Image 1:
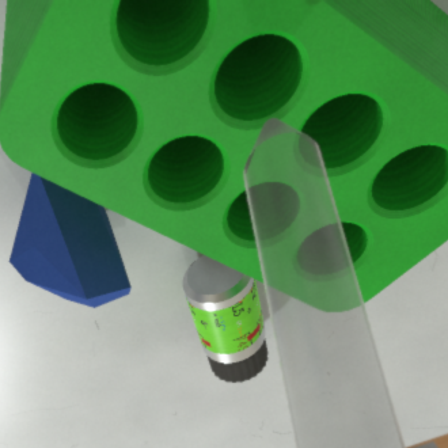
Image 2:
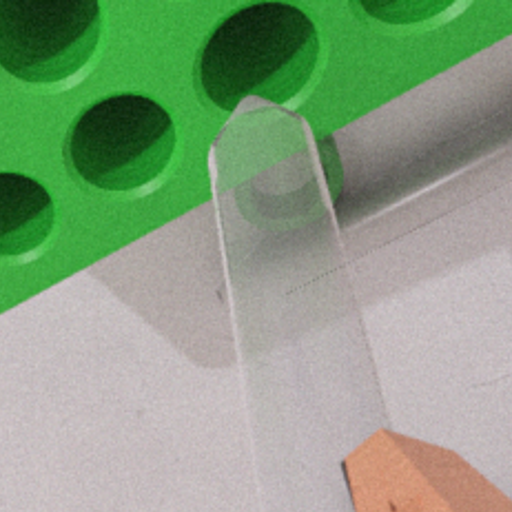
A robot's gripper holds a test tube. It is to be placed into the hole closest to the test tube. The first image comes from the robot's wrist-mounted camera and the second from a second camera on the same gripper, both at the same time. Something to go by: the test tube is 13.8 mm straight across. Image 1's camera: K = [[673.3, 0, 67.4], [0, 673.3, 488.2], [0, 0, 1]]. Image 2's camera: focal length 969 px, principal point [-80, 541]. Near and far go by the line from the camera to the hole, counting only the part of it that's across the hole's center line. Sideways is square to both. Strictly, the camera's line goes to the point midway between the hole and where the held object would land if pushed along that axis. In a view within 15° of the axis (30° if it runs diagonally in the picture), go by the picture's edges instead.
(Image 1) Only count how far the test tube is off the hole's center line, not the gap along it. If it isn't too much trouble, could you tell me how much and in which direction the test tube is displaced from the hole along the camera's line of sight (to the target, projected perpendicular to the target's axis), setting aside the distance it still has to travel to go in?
2 mm away from the camera
